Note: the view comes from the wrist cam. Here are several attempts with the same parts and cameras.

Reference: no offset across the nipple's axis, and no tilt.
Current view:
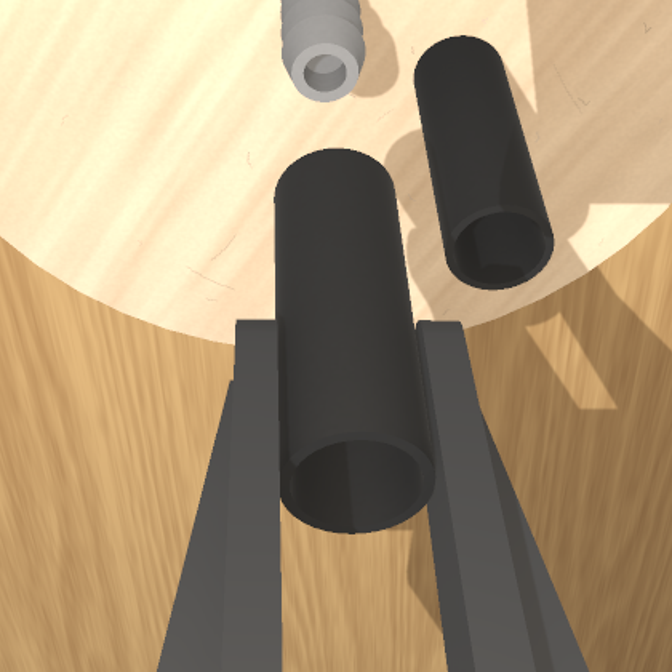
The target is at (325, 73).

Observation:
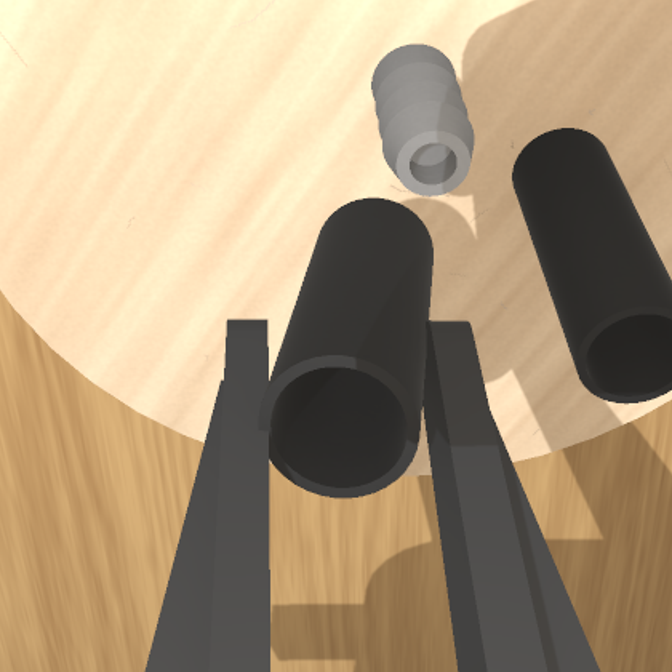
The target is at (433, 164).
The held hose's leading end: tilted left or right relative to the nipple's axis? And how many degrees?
6.2° right

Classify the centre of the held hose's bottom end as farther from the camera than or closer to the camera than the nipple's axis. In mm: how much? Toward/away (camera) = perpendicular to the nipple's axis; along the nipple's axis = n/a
6.6 mm farther

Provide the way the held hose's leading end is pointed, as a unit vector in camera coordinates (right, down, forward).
[0.11, -0.39, 0.92]

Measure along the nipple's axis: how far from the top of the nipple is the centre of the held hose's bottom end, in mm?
7.4 mm
